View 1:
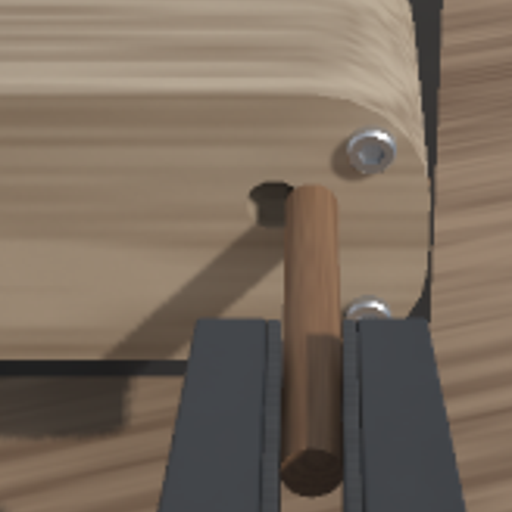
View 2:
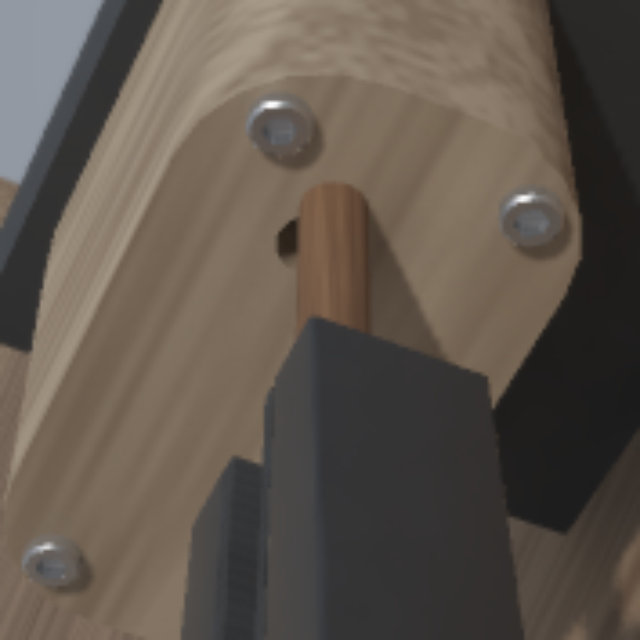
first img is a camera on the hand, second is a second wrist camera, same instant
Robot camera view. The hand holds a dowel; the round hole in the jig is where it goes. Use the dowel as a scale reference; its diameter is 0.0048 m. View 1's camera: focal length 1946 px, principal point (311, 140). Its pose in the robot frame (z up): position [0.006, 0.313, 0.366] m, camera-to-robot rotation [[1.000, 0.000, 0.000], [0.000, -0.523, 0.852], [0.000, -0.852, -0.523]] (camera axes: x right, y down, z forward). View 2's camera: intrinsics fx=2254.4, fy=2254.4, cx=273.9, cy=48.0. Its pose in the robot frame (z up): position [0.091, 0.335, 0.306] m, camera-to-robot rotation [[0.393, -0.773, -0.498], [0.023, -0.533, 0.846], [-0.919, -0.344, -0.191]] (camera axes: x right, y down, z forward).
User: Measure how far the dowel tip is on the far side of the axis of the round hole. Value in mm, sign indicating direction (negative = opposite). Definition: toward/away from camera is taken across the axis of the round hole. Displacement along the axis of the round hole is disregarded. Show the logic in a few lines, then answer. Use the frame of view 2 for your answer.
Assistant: View 2: tip at (333, 210), round hole at (313, 244)
View 1: tip at (311, 206), round hole at (274, 204)
Let g be the gap along the axis, d the offset away from view 2's camera, and s the offset to the right in view 2
s ≈ 1.4 mm
In view 2 it looks -2.4 mm out along the axis: 0.6 g + 0.8 d - 0.01 s = -2.4
In view 1 it looks 3.4 mm across the axis (right is positive): -0.9 d + 0.43 s = 3.4
Solving: g = 0.2 mm, d = -3.1 mm
Answer: -3.1

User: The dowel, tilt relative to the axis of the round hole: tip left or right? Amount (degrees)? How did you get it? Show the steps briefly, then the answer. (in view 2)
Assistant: Tip at (333, 210)
10 mm back along its center line: (333, 300)
If it were straight, that would be at (333, 301)
The difference has a component of 0.4 px left
At about 15.33 px/mm, that's 0.4 / 15.33 = 0.0 mm
Its rear end leans asin(0.0 / 10) = 0° that way
Answer: 0°

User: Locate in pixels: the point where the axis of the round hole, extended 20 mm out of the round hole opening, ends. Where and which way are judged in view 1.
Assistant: (270, 337)

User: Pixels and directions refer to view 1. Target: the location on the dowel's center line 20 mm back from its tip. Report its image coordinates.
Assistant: (311, 338)

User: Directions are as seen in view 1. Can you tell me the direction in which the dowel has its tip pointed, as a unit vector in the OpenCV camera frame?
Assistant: [0.00, -0.52, 0.85]

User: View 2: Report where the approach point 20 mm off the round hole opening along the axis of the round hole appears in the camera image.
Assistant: (310, 439)

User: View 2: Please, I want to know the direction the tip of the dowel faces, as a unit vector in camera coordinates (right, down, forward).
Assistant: [0.03, -0.53, 0.85]

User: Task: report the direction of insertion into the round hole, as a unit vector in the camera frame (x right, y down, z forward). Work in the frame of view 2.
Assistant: [0.02, -0.53, 0.85]

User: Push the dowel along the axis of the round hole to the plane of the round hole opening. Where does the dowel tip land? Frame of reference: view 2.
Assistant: (333, 208)

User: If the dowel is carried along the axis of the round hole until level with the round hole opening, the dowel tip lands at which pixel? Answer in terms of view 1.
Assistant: (311, 205)
